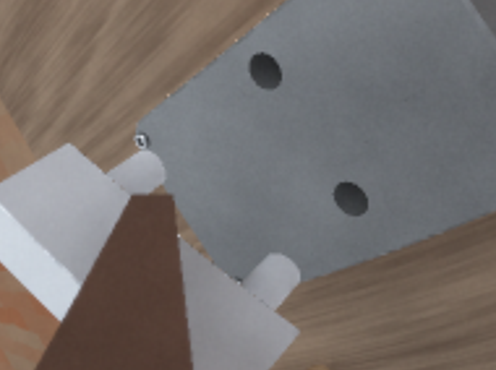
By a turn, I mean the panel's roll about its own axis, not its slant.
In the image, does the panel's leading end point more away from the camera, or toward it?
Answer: away

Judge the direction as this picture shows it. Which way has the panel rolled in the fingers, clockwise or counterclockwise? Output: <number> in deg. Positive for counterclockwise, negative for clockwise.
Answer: -21

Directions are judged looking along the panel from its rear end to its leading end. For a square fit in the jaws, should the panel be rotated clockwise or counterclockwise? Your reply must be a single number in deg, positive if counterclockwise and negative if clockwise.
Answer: 21

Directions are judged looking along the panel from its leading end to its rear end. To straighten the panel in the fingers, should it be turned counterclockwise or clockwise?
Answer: clockwise
